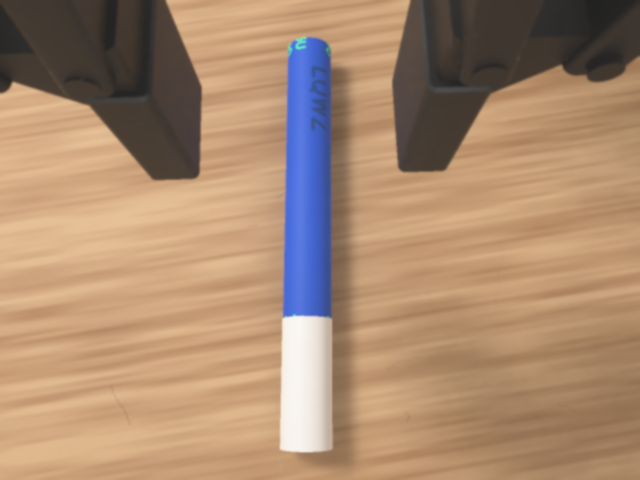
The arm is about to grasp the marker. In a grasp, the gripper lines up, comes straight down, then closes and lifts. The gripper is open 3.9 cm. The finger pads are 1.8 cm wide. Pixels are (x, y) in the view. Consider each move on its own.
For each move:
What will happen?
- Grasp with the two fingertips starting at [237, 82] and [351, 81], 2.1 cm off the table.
The fingers miss it, and close on air.
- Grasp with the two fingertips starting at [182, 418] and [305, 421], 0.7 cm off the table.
A finger hits the marker on the way in.
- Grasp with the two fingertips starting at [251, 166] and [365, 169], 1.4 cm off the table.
It slips out of the fingers as they lift.
